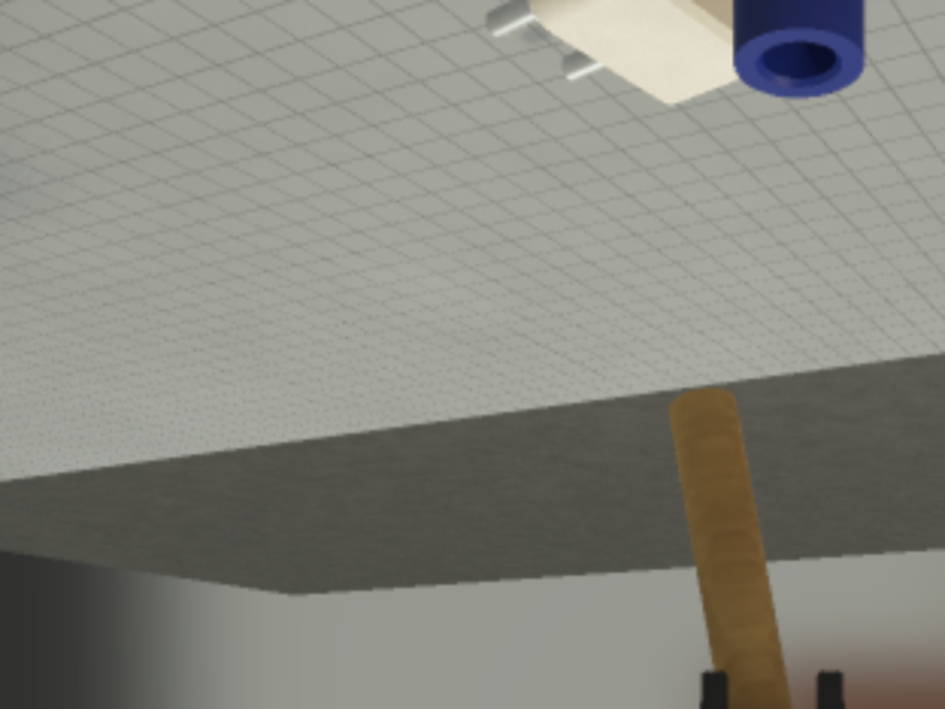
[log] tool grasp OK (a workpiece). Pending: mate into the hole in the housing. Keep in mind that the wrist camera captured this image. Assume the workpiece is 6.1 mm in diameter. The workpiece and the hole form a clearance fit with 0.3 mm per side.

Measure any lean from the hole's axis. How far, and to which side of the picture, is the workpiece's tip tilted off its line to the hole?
10° to the left
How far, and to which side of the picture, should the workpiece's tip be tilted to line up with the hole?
10° to the right
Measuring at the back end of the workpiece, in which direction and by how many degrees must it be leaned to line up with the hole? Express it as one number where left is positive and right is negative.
+10°
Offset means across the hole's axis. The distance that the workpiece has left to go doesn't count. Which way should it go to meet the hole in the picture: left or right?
Right
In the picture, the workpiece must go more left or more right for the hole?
More right
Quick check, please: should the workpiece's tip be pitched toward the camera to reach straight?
Yes
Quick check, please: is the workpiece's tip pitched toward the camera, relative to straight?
No
